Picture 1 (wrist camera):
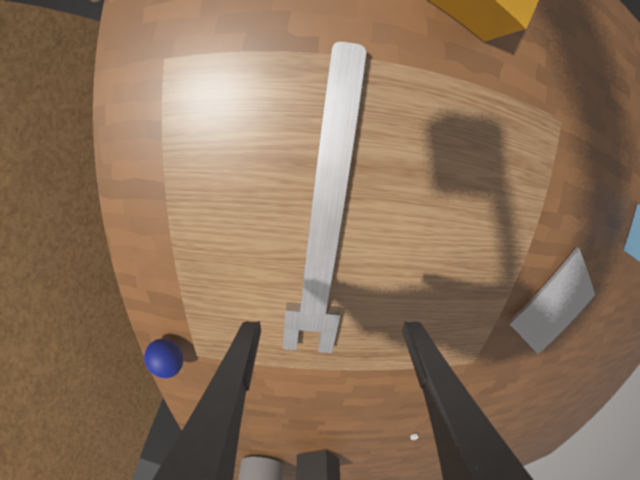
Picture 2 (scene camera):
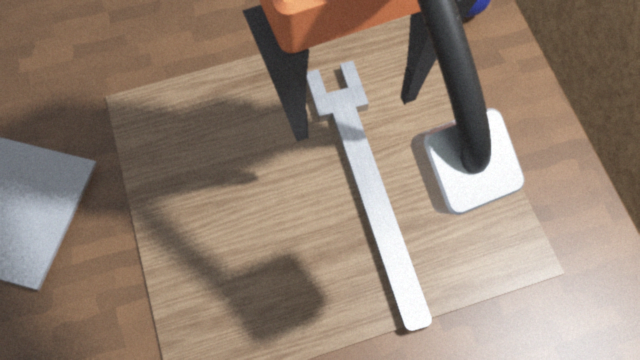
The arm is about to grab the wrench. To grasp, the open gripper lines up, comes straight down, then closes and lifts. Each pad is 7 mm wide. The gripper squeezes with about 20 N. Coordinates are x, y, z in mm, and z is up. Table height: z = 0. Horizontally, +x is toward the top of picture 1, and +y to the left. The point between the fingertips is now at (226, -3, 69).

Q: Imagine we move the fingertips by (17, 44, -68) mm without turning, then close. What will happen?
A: A finger hits the wrench on the way in.

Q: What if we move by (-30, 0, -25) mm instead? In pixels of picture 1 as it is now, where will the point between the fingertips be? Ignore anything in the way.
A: (329, 336)

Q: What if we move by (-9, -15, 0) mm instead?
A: (361, 339)

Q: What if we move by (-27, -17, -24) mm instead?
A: (358, 331)

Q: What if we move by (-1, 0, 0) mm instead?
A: (333, 330)

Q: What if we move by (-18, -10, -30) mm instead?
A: (345, 315)

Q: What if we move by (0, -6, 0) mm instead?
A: (344, 327)

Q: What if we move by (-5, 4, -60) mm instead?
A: (322, 272)

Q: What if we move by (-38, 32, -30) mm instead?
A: (279, 338)
